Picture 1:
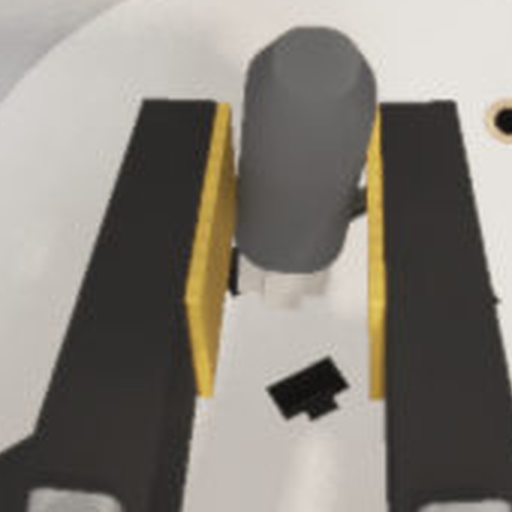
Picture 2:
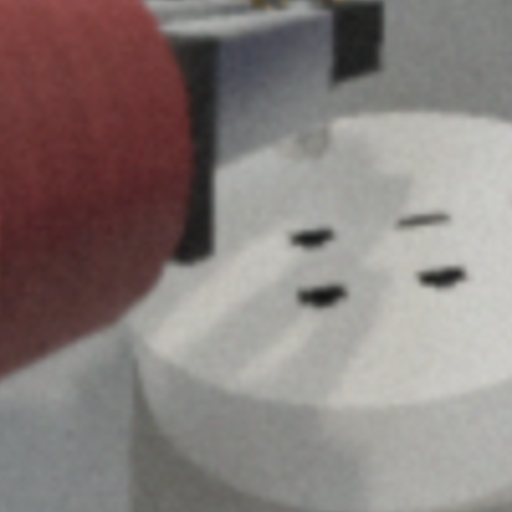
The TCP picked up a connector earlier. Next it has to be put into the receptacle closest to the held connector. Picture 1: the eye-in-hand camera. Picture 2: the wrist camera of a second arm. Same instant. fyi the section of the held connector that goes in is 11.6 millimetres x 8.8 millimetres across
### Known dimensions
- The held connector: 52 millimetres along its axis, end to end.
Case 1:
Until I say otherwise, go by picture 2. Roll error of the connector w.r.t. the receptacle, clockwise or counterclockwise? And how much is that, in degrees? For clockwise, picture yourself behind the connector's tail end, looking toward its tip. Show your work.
Across its tip, its midline runs from (278, 143) to (324, 155)
Matched to the receptacle, that would run from (275, 150) to (326, 147)
So it's rolled about 31° clockwise
Answer: Clockwise, 31°
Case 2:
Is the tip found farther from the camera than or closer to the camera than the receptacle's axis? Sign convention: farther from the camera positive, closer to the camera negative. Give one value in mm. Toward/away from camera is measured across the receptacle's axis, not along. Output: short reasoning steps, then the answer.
Picture 2: tip at (301, 149), receptacle at (322, 294)
Picture 1: tip at (281, 273), receptacle at (307, 387)
Let g be the gap along the axis, d the offset away from picture 2's camera, and s the offset to the right in picture 2
s ≈ -0.4 mm
In picture 2 it looks 33.0 mm out along the axis: 0.82 g + 0.58 d = 33.0
In picture 1 it looks 16.2 mm out along the axis: 0.35 g + 0.87 d + 0.35 s = 16.2
Solving: g = 37.7 mm, d = 3.6 mm
Answer: 3.6
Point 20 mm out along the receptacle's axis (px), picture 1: (302, 342)
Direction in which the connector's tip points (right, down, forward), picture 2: [-0.04, 0.84, 0.54]
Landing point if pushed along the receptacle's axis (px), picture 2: (319, 286)
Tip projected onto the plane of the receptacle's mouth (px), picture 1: (295, 372)
